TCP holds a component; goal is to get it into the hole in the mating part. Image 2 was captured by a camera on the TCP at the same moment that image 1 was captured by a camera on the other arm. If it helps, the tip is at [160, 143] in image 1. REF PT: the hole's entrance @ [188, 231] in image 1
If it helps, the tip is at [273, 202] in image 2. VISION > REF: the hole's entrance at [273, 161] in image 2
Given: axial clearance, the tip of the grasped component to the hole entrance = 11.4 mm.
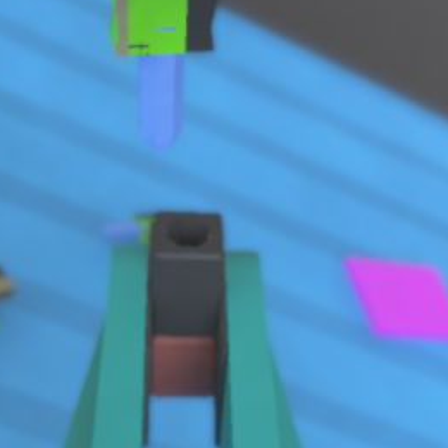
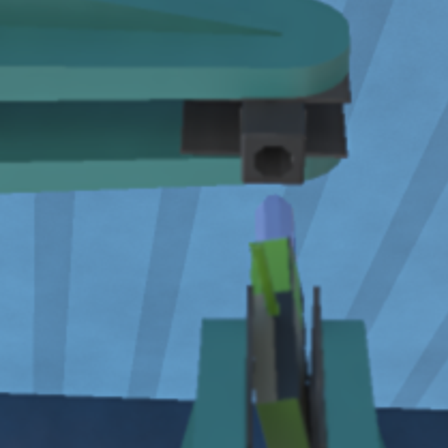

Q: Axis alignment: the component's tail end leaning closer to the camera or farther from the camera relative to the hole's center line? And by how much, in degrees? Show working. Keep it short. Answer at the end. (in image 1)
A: If it were straight, the component would be seen about 52° from end-on
It's seen about 53° from end-on
Its tail end leans 53 - 52 = 1° farther from the camera, so its tip points closer to the camera
Answer: 1° farther
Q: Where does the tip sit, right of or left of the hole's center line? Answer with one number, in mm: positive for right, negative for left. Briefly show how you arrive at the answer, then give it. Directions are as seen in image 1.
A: Tip at [160, 143], hole at [188, 231]
Gap along the axis ≈ 11.4 mm
Pushed straight in, it lands at [158, 231]
Its miss has a component of 30.5 px left
Scale that way ≈ 9.74 px/mm
Offset = 30.5 / 9.74 = 3.1 mm
Answer: -3.1
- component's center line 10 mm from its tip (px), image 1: [161, 53]
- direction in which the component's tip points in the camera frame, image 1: [-0.11, 0.70, 0.71]
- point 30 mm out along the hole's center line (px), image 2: [275, 346]
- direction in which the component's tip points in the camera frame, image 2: [-0.12, -0.71, 0.70]
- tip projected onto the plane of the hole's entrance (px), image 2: [273, 138]
